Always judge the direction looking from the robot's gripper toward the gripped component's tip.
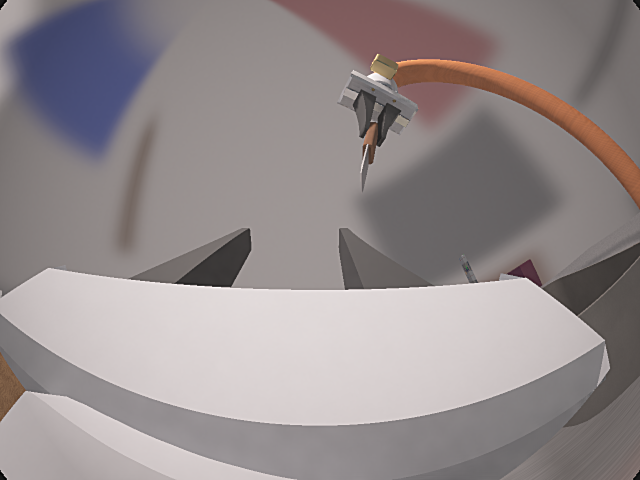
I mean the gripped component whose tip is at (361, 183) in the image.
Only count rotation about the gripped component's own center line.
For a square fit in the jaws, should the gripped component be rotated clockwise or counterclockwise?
Counterclockwise
